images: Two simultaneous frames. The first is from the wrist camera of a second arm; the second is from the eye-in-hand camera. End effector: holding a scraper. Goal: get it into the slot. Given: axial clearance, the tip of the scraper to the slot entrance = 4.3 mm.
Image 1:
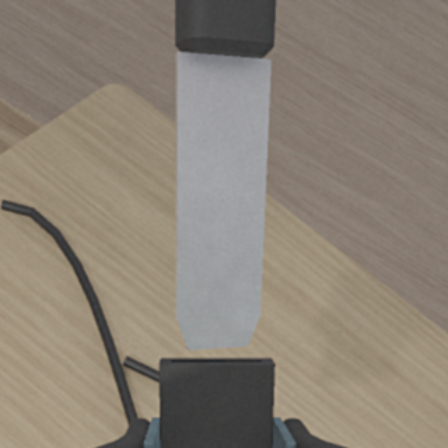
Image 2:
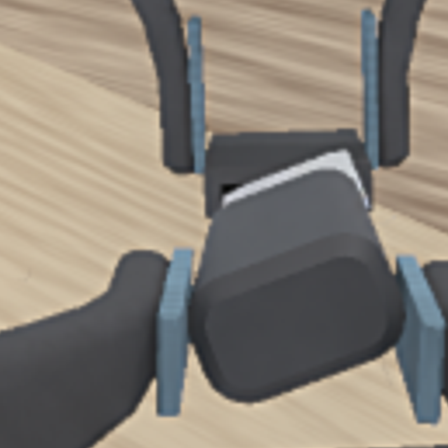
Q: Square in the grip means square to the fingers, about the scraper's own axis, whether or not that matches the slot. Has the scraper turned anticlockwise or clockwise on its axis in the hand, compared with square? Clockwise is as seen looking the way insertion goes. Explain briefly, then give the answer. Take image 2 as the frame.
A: Across its leading end, its midline runs from (244, 187) to (329, 155)
Square in the fingers, that would run from (241, 170) to (332, 173)
So it's rolled about 23° anticlockwise
Answer: anticlockwise
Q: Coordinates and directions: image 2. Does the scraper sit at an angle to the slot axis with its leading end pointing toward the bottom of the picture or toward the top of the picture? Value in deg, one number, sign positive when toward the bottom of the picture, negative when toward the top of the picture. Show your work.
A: Leading end at (286, 171)
50 mm back along its center line: (289, 212)
If it were straight, that would be at (293, 227)
The difference has a component of 14.4 px toward the top of the picture
At about 6.75 px/mm, that's 14.4 / 6.75 = 2.1 mm
Its back end leans asin(2.1 / 50) = 2° that way, so its leading end points toward the bottom of the picture
Answer: 2
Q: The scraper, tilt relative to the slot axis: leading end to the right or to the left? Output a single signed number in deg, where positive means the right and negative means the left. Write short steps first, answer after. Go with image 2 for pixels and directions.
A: Leading end at (286, 171)
50 mm back along its center line: (289, 212)
If it were straight, that would be at (293, 227)
The difference has a component of 3.9 px to the left
At about 6.87 px/mm, that's 3.9 / 6.87 = 0.6 mm
Its back end leans asin(0.6 / 50) = 1° that way, so its leading end points to the right
Answer: 1
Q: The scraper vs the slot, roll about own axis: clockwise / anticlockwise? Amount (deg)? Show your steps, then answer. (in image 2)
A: Across its leading end, its midline runs from (244, 187) to (329, 155)
Matched to the slot, that would run from (241, 173) to (332, 170)
So it's rolled about 19° anticlockwise
Answer: anticlockwise, 19°
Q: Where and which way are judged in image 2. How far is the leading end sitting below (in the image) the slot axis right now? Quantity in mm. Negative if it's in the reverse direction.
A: -4.1
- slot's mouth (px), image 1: (216, 361)
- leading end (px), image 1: (218, 347)
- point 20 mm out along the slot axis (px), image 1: (217, 284)
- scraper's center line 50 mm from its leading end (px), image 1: (222, 136)
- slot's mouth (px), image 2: (288, 190)
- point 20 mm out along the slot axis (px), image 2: (290, 211)
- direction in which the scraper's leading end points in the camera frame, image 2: [0.00, -0.16, 0.99]
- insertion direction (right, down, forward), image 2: [-0.01, -0.20, 0.98]
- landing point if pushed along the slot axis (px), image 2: (286, 167)
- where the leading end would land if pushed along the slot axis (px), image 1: (218, 364)
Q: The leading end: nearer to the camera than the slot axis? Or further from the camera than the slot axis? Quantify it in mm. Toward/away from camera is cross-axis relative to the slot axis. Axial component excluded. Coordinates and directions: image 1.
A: nearer, 4.1 mm
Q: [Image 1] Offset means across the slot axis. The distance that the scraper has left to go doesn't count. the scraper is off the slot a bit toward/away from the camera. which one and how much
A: toward, 4.1 mm
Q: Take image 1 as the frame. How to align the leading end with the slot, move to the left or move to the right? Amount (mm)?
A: left, 0.4 mm
